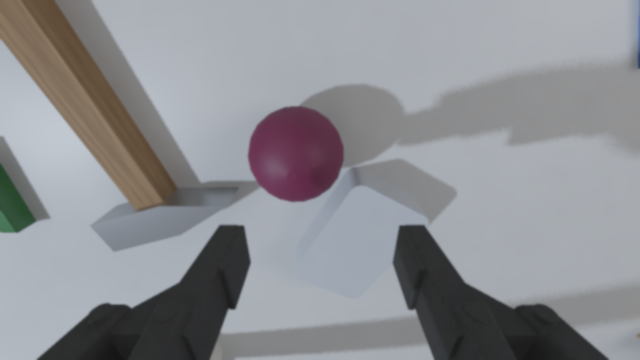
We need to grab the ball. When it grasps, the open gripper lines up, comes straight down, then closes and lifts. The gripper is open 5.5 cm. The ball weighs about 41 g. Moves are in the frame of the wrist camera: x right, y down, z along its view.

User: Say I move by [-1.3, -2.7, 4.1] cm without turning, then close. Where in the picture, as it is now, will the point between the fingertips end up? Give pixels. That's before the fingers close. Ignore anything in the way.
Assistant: [296, 175]

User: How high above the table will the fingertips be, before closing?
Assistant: 3.1 cm

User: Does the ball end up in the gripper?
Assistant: Yes
